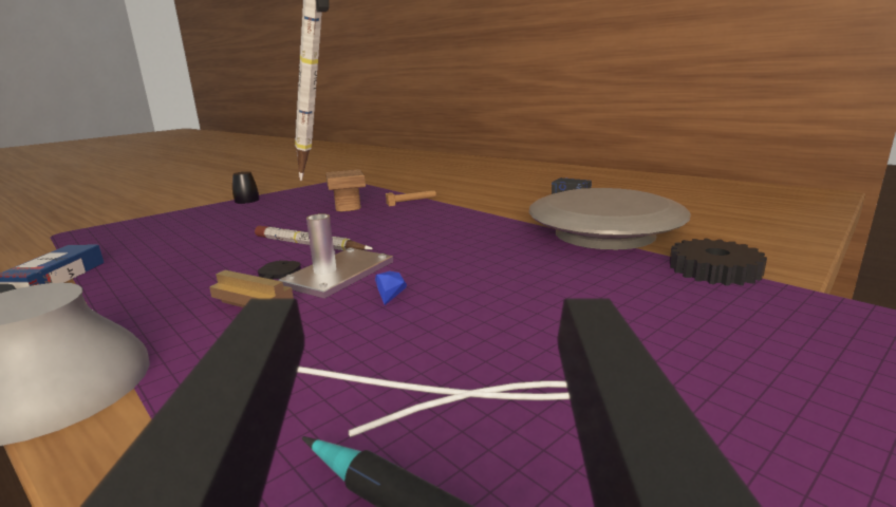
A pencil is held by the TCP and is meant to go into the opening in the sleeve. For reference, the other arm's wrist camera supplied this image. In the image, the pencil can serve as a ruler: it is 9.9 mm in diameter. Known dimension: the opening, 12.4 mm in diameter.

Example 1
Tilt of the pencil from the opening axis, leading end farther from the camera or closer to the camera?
farther

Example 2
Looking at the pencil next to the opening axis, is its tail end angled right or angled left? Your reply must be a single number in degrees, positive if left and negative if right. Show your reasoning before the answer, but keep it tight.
Leading end at (300, 180)
50 mm back along its center line: (305, 105)
If it were straight, that would be at (289, 98)
The difference has a component of 15.4 px right
At about 1.73 px/mm, that's 15.4 / 1.73 = 8.9 mm
Its tail end leans asin(8.9 / 50) = 10° that way, so its leading end points left
Answer: -10
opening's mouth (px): (318, 217)
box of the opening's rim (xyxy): [308, 214, 327, 219]
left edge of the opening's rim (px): (308, 218)
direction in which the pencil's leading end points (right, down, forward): [-0.22, 0.79, 0.58]
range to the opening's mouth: 35.0 cm
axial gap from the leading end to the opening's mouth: 25.9 mm
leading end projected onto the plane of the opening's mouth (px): (306, 218)
